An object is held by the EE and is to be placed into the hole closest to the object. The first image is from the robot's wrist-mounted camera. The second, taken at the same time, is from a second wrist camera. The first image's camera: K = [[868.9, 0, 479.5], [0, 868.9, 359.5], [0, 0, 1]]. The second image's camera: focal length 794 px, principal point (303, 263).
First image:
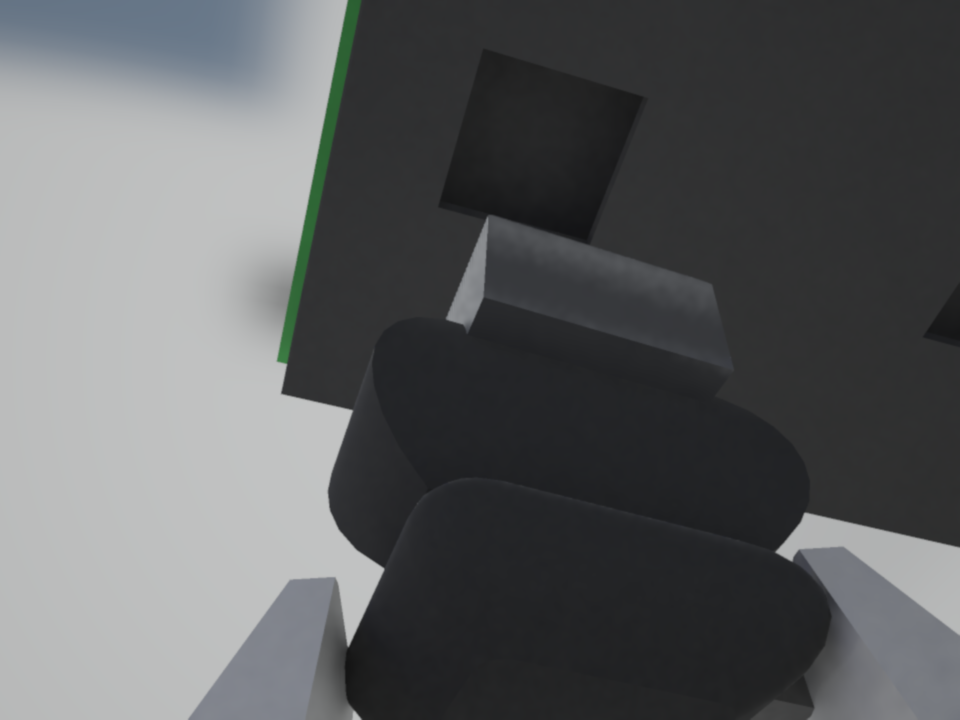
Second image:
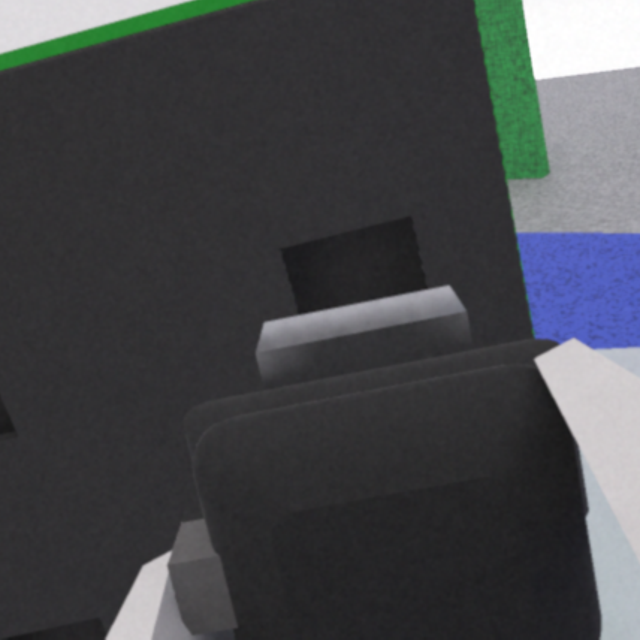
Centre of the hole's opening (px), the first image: (539, 154)
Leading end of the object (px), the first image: (557, 329)
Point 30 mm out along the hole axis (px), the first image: (556, 250)
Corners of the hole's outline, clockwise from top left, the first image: (483, 48), (648, 98), (588, 247), (437, 207)
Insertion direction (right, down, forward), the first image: [-0.01, -0.55, 0.83]
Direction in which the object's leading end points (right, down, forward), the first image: [0.04, -0.67, 0.74]
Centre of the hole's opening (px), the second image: (360, 293)
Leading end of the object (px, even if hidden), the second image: (373, 388)
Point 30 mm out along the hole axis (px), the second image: (377, 375)
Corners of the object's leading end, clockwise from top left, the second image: (270, 323), (444, 288), (474, 452), (307, 482)
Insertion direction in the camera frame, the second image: [-0.01, -0.34, 0.94]
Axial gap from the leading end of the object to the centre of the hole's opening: 40.4 mm
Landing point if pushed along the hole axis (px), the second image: (352, 274)
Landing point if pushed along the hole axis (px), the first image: (534, 181)
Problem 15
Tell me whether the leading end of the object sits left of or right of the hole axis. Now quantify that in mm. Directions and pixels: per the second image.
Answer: Left, 0.8 mm
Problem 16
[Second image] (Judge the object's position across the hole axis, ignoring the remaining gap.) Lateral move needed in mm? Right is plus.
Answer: 0.8 mm
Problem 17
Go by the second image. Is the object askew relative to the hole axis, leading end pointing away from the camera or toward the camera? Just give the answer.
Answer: Away
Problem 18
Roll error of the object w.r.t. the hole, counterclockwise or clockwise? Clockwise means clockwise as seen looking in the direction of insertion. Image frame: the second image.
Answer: Clockwise
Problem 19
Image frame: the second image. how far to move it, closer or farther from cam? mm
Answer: farther, 3.9 mm
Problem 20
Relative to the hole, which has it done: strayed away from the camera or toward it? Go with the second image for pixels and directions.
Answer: toward
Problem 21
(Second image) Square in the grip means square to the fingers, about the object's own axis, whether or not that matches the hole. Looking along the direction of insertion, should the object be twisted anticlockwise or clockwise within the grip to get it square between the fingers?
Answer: anticlockwise
